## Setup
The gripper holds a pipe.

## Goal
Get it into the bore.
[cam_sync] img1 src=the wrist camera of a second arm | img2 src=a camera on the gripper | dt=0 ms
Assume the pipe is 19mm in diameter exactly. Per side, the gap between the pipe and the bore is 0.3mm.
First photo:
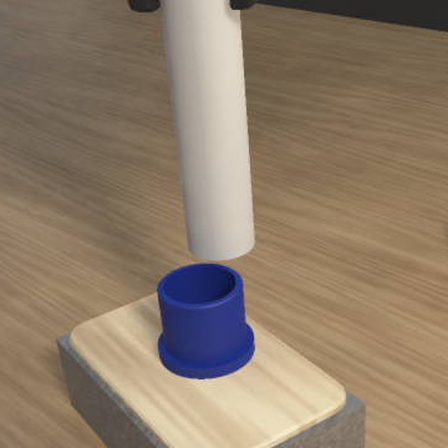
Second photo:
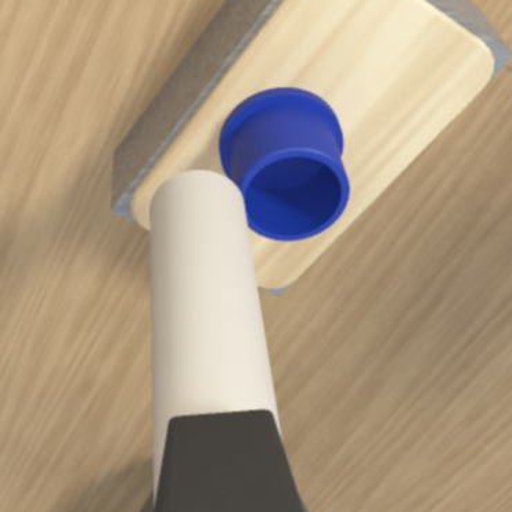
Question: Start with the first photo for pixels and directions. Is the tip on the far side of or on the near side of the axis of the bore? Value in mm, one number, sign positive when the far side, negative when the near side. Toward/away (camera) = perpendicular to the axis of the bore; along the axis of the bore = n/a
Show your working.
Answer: The first photo: tip at [221, 243], bore at [199, 284]
The second photo: tip at [196, 209], bore at [292, 197]
Let g be the gap along the axis, d the offset away from the first photo's camera, and s the offset to the right in the first photo
s ≈ 7.0 mm
In the first photo it looks 10.7 mm out along the axis: 0.86 g + 0.51 d - 0.01 s = 10.7
In the second photo it looks -19.1 mm across the axis (right is positive): -0.98 d - 0.17 s = -19.1
Solving: g = 1.7 mm, d = 18.3 mm
Answer: +18.3
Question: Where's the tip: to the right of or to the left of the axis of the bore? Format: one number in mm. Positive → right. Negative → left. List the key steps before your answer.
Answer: Tip at [221, 243], bore at [199, 284]
Gap along the axis ≈ 1.6 mm
Pushed straight in, it lands at [221, 248]
Its miss has a component of 25.6 px right
Scale that way ≈ 3.63 px/mm
Offset = 25.6 / 3.63 = 7.1 mm
Answer: +7.1
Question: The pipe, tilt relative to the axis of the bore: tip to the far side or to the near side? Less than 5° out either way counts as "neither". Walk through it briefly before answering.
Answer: If it were straight, the pipe would be seen about 62° from end-on
It's seen about 62° from end-on
Its back end leans 62 - 62 = 0°
Answer: neither
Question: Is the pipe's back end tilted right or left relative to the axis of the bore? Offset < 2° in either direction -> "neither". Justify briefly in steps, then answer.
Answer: Tip at [221, 243]
50 mm back along its center line: [205, 68]
If it were straight, that would be at [205, 68]
The difference has a component of 0.0 px left
At about 3.99 px/mm, that's 0.0 / 3.99 = 0.0 mm
Its back end leans asin(0.0 / 50) = 0° that way
Answer: neither
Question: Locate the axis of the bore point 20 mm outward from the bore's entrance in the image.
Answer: [192, 216]
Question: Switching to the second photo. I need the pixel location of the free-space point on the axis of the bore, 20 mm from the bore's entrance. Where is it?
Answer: [307, 259]
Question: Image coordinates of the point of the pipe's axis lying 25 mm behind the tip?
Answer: [203, 291]
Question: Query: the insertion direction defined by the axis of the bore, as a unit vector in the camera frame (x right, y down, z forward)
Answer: [-0.01, -0.60, 0.80]
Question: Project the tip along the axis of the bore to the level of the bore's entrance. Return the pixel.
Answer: [196, 205]
